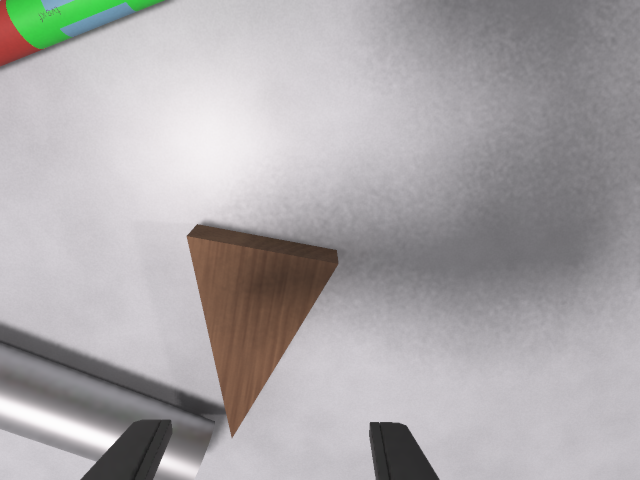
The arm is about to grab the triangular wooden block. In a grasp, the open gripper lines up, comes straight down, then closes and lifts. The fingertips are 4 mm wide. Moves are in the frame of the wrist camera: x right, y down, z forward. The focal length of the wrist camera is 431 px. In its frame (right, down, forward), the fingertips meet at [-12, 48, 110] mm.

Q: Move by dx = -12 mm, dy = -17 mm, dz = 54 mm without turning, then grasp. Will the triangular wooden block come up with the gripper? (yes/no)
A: no

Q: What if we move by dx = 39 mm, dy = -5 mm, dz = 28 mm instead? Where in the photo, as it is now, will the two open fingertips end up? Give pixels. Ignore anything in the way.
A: [325, 372] and [481, 374]

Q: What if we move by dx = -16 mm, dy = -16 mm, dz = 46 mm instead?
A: [171, 326] and [309, 328]
